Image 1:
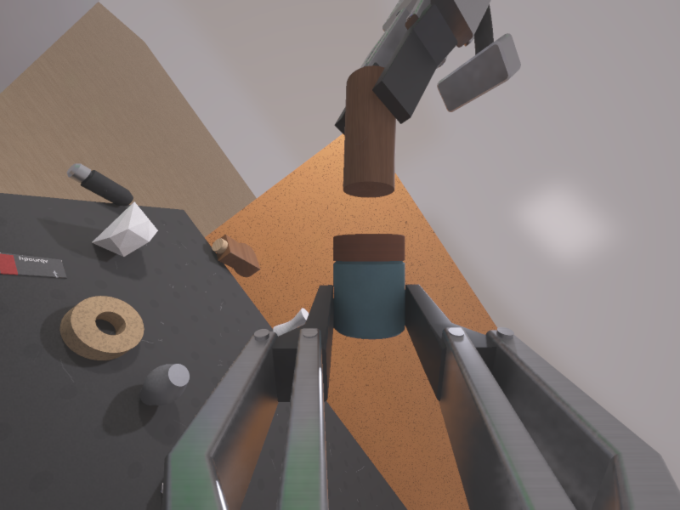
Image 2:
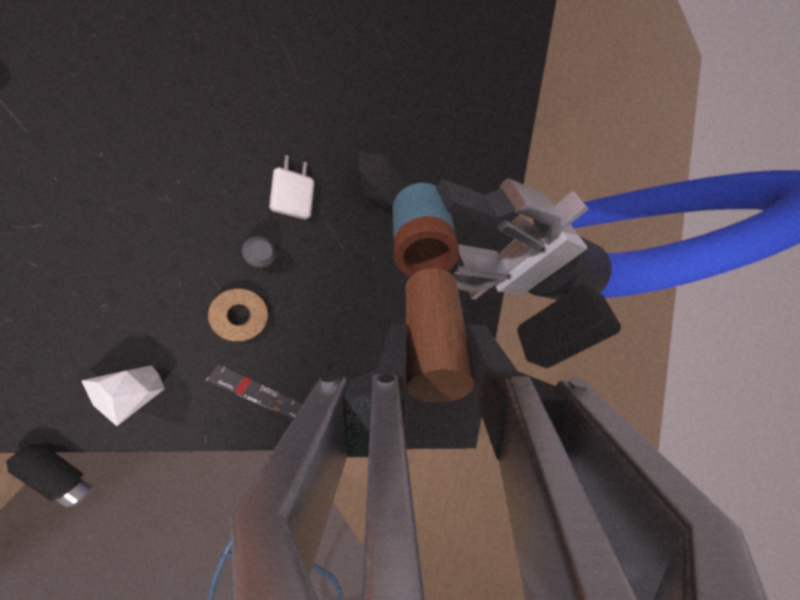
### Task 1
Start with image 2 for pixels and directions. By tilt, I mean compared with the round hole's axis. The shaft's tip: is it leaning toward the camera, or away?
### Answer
away
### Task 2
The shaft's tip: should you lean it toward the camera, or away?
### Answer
toward
